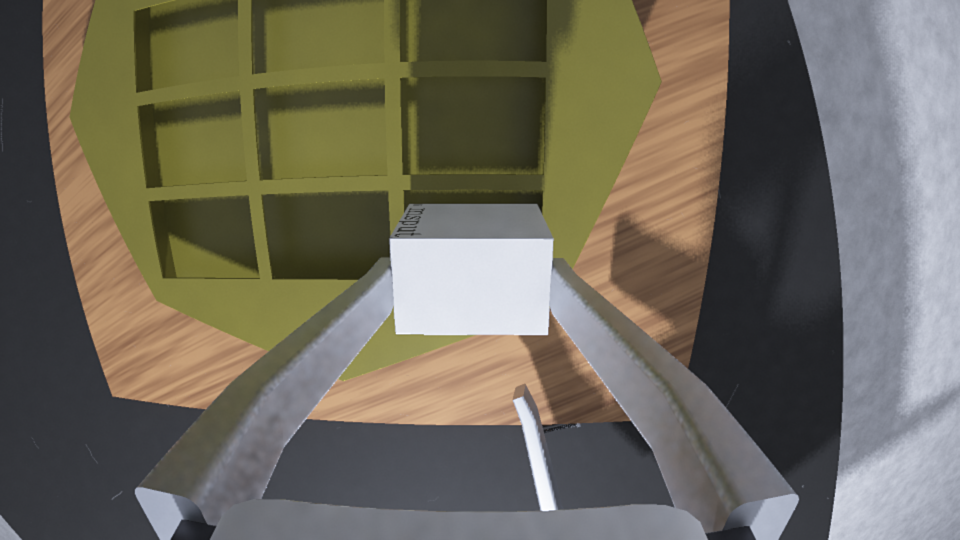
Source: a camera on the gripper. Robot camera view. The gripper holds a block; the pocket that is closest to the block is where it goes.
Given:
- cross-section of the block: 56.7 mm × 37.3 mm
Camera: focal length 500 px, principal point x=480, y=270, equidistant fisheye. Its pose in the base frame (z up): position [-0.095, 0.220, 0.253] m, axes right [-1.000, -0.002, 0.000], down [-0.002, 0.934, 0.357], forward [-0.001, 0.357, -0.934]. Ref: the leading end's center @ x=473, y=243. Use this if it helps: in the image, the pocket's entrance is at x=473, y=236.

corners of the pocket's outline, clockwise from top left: x=403, y=190, x=543, y=190, x=539, y=280, x=407, y=280
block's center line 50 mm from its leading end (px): x=471, y=286
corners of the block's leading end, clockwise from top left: x=409, y=203, x=537, y=204, x=534, y=282, x=412, y=281
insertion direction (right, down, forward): [0.00, -0.36, 0.93]
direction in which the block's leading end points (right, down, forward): [0.00, -0.35, 0.94]
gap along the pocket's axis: 3.6 mm
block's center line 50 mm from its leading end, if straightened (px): x=471, y=286
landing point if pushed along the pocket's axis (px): x=473, y=241

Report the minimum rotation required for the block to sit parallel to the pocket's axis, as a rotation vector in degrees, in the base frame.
[0, 0, 0]

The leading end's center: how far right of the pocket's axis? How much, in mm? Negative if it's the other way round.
+0.2

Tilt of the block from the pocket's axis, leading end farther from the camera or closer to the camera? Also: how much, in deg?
0 degrees

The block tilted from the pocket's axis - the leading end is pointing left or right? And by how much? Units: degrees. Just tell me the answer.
0 degrees

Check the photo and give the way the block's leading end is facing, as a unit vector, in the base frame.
[0.00, 0.00, -1.00]

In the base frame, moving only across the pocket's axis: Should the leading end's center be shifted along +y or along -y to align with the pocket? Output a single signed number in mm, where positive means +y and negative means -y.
-2.5

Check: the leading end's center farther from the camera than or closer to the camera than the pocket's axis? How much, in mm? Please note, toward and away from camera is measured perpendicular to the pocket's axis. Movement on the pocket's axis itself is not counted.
farther, 2.5 mm
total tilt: 0 degrees
